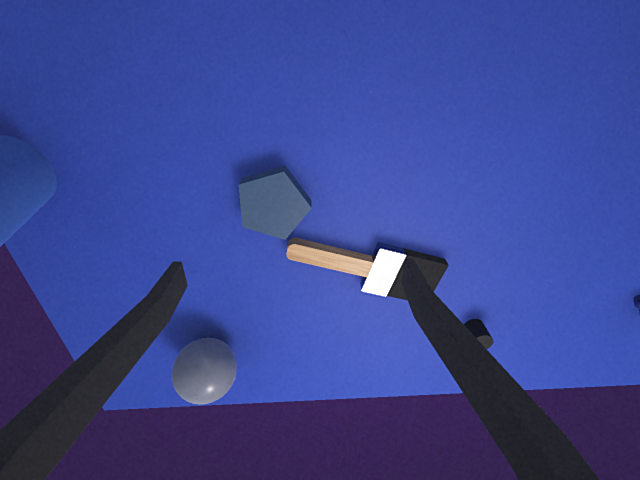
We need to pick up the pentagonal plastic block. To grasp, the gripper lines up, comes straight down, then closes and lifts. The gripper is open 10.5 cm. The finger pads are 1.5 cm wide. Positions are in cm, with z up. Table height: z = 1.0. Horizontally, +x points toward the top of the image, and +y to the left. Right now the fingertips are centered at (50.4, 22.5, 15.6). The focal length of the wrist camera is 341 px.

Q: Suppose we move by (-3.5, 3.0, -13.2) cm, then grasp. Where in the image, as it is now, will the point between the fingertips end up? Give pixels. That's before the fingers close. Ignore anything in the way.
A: (268, 217)

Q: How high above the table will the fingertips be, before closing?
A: 1.4 cm

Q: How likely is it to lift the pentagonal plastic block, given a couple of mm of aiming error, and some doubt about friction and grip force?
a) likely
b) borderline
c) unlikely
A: b

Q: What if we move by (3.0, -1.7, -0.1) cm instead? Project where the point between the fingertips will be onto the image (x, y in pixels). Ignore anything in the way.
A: (330, 215)

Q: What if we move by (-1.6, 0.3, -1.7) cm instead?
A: (290, 279)
